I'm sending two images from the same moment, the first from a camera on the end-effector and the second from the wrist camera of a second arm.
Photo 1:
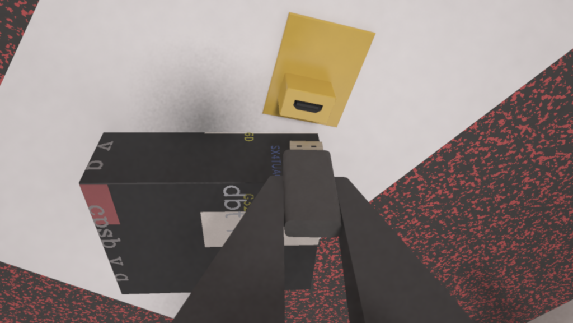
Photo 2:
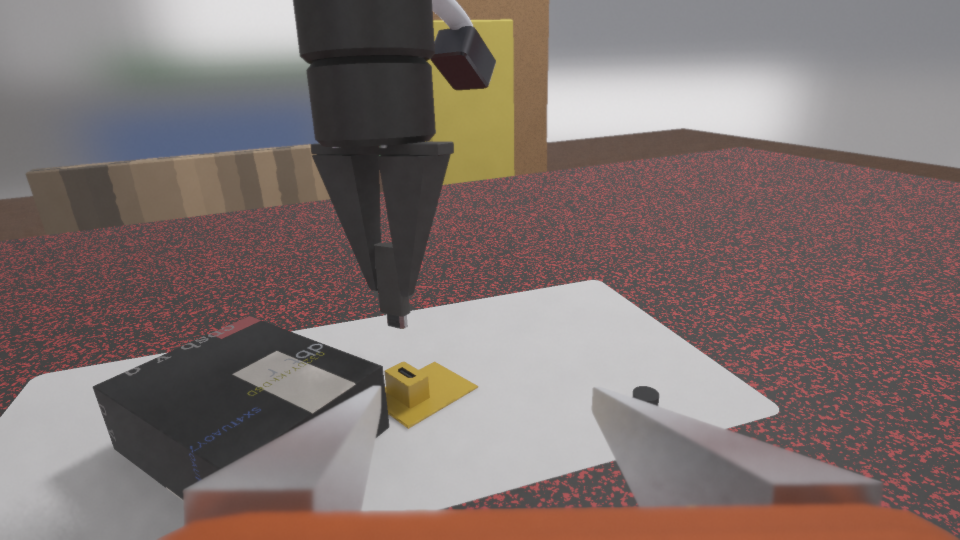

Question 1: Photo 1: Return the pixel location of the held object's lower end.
(305,145)
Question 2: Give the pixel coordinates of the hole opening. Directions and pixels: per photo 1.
(307,106)
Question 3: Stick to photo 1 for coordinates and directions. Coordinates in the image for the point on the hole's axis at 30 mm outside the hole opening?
(314,143)
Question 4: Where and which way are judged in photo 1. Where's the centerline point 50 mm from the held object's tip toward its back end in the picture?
(312,228)
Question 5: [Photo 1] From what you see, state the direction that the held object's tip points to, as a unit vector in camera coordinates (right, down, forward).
[0.00, -0.59, 0.81]
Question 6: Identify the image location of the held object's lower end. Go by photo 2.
(396,326)
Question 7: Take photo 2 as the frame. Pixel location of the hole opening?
(406,373)
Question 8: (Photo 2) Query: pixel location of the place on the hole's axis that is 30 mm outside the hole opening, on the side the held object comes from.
(401,330)
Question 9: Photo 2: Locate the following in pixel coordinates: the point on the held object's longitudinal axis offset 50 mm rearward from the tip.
(389,245)
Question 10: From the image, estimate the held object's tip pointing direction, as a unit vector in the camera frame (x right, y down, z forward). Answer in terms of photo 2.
[0.04, 0.96, 0.28]
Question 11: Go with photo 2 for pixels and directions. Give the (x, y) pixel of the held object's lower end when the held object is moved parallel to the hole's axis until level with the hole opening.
(400,370)
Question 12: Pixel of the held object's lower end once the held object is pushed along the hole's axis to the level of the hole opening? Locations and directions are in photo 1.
(299,106)
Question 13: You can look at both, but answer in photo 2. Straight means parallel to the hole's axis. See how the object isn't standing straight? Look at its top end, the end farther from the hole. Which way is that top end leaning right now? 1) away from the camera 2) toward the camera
1
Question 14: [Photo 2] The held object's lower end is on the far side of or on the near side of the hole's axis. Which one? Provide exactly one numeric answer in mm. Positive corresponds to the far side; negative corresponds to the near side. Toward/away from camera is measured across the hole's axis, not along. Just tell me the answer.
3.0
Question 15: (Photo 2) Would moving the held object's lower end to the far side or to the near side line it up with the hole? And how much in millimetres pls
Near side, 3.0 mm
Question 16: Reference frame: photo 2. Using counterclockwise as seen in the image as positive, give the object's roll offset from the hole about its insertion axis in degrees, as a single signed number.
13
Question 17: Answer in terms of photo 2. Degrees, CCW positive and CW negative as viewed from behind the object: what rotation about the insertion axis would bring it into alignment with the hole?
-13°
